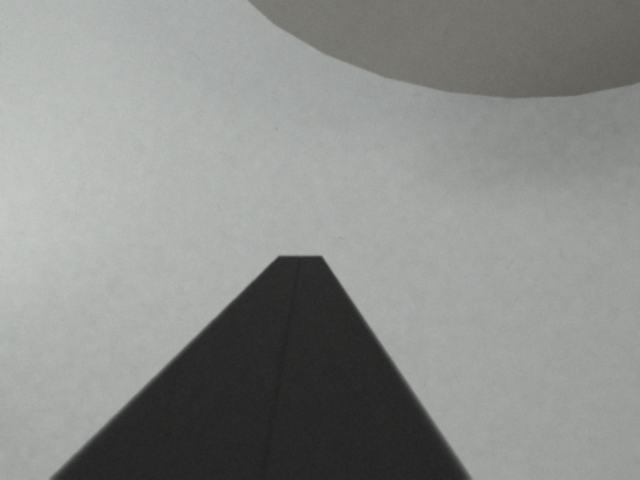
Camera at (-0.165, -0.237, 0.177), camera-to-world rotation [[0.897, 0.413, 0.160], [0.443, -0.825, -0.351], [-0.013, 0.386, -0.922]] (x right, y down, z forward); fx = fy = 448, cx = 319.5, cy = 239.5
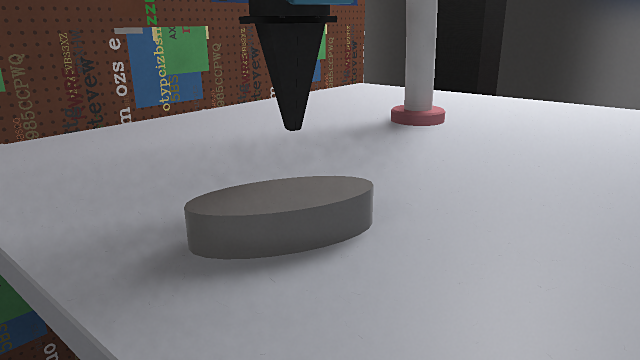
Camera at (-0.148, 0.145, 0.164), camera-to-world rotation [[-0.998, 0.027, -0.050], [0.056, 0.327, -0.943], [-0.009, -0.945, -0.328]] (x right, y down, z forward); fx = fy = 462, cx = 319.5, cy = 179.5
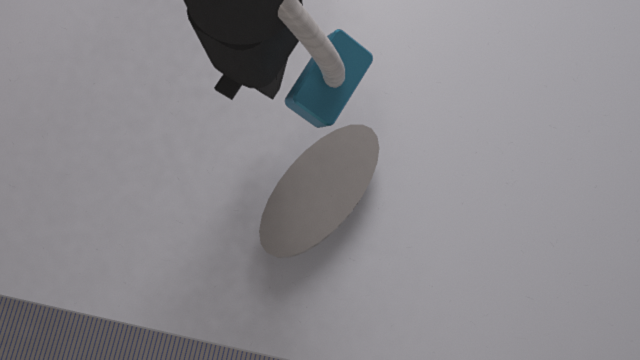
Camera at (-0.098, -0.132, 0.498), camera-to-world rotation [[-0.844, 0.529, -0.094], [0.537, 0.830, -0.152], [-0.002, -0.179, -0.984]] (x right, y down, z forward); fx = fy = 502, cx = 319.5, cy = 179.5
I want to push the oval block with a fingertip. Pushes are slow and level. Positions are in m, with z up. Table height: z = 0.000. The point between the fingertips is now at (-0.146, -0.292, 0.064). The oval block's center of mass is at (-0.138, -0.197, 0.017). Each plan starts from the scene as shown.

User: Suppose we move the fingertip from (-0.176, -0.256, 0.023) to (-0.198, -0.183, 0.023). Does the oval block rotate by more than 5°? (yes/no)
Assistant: yes

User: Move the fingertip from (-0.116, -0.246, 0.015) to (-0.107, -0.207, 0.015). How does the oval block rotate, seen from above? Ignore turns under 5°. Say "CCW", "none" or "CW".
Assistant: CCW

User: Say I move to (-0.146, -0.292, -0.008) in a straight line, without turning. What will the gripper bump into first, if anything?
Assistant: The table

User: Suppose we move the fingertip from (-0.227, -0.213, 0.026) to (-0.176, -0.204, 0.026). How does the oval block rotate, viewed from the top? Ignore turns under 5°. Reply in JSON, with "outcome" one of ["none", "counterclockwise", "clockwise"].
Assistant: {"outcome": "none"}

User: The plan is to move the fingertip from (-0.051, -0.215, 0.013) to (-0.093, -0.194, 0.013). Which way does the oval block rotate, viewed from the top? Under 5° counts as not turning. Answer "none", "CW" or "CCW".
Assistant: CCW

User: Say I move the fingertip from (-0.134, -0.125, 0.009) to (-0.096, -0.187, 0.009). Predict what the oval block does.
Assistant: It slides, and turns clockwise by about 30° (seen from above).
